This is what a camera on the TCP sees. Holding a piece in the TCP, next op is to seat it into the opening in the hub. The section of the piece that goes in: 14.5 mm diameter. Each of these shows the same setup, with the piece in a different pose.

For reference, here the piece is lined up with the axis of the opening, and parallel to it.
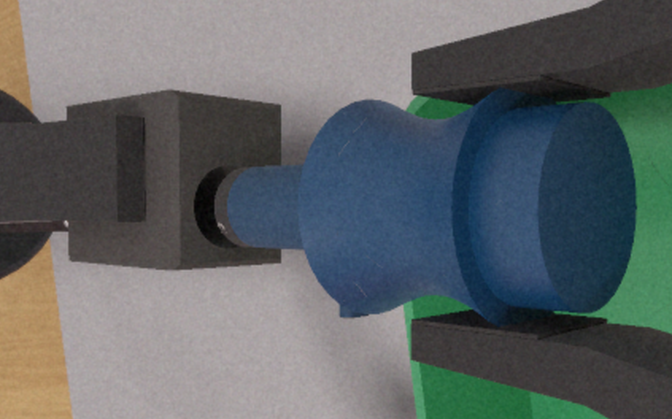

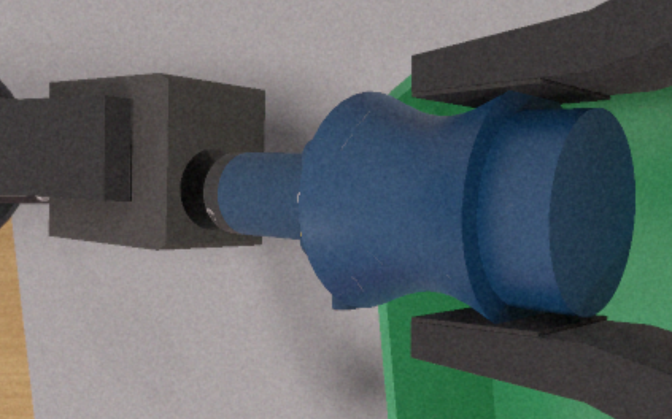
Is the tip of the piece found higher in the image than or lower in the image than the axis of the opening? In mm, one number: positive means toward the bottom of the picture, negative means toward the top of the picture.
0.4

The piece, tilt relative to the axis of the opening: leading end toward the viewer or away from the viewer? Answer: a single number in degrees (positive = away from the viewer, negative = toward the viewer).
0

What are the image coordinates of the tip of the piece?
[234, 192]

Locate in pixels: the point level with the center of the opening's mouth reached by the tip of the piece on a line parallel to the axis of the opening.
[197, 190]

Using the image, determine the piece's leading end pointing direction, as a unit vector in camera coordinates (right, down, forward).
[-0.81, -0.07, 0.59]

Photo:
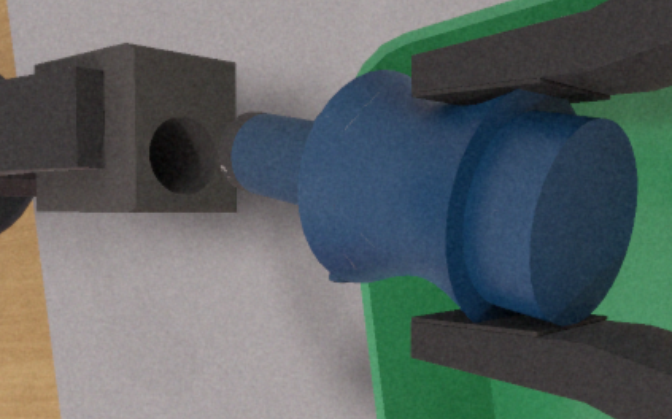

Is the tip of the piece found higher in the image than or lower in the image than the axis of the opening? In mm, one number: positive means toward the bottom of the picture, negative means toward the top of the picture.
0.0

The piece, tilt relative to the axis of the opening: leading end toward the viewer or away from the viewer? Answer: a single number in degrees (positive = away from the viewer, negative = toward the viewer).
2

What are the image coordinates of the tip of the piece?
[250, 151]

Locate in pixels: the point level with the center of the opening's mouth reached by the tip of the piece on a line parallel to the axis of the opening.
[184, 155]

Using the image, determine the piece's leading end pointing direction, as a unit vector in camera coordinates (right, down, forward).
[-0.75, -0.21, 0.63]

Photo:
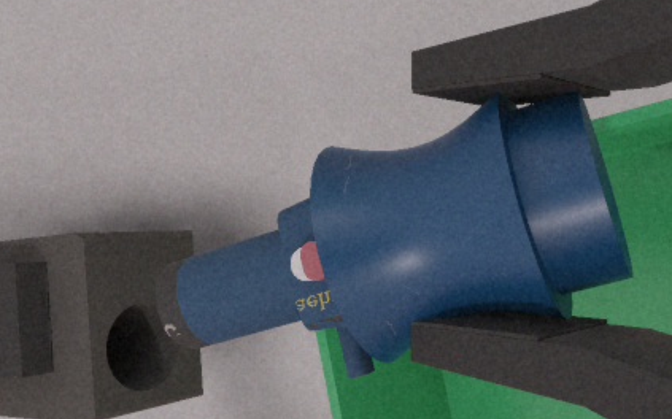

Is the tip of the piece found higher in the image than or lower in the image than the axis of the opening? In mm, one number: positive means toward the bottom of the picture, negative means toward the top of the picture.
-6.7

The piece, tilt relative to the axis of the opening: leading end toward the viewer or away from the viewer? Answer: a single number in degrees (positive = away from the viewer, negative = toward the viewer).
-14

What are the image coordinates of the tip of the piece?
[183, 306]

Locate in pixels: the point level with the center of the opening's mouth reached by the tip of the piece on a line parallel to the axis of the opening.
[122, 307]

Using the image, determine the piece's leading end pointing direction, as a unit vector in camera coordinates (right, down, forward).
[-0.92, 0.27, 0.29]

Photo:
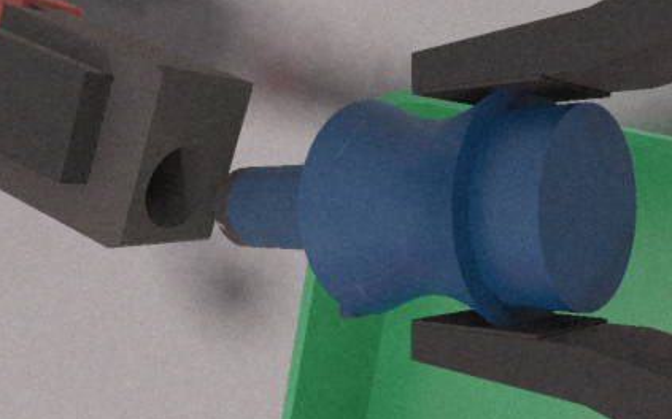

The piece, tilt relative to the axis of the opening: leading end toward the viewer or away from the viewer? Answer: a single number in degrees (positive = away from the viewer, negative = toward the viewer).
21

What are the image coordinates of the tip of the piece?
[245, 207]

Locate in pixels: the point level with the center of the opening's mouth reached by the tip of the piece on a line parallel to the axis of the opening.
[209, 190]

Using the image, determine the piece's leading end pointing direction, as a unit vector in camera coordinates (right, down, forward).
[-0.77, -0.03, 0.63]

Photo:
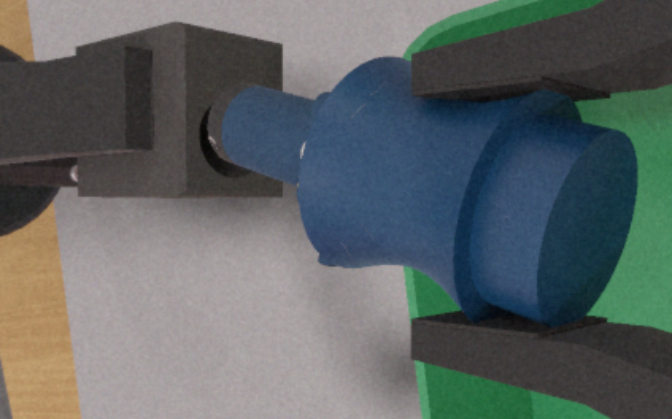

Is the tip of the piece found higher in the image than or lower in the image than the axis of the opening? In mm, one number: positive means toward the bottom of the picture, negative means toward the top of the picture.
-2.7

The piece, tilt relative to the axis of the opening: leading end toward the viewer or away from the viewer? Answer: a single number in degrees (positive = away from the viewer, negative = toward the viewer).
-1

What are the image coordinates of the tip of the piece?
[239, 122]

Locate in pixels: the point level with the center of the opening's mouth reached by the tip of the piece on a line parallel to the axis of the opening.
[201, 126]

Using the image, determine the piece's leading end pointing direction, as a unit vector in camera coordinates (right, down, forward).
[-0.78, -0.29, 0.55]

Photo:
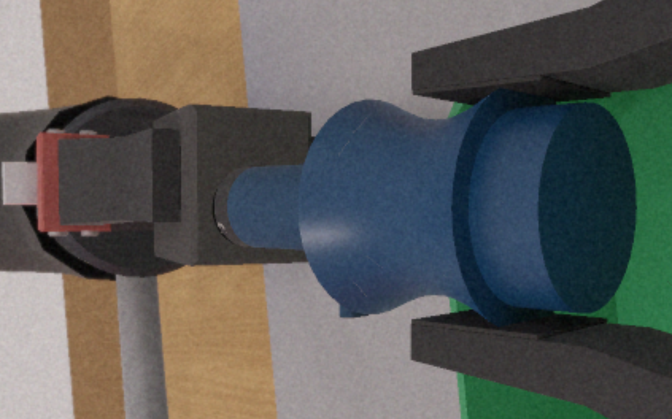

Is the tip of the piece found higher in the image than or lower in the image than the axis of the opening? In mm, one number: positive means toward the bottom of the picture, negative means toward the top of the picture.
-0.4

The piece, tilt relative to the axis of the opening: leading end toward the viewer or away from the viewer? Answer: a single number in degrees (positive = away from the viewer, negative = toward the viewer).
-21

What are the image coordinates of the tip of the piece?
[245, 207]

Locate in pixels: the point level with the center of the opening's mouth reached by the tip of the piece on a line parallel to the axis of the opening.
[224, 207]

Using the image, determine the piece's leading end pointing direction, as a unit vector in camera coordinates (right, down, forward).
[-0.77, -0.03, 0.63]

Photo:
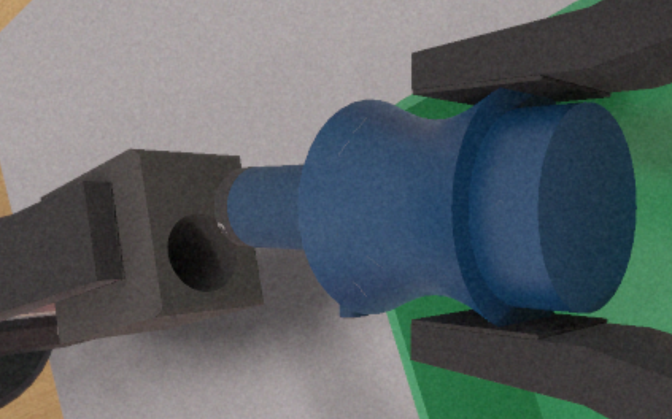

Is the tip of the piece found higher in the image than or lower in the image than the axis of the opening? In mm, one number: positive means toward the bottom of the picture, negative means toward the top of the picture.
-5.2

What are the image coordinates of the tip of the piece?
[245, 207]

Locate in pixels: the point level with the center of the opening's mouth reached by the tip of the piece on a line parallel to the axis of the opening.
[198, 225]

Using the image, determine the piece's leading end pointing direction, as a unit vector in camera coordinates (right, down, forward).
[-0.77, -0.03, 0.63]
